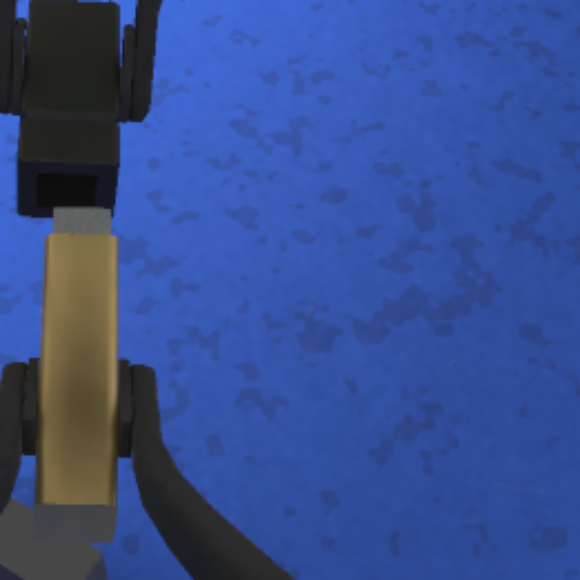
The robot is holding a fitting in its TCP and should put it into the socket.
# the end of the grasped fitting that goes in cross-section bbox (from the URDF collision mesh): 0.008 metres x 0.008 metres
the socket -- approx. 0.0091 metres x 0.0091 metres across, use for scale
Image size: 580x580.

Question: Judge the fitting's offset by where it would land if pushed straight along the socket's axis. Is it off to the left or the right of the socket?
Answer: right

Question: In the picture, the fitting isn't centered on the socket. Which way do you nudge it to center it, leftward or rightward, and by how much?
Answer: Leftward, 2.4 mm

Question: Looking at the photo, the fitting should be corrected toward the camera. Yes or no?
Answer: No

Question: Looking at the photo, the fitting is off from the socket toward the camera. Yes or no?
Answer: Yes

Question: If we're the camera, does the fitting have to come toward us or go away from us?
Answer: away from us
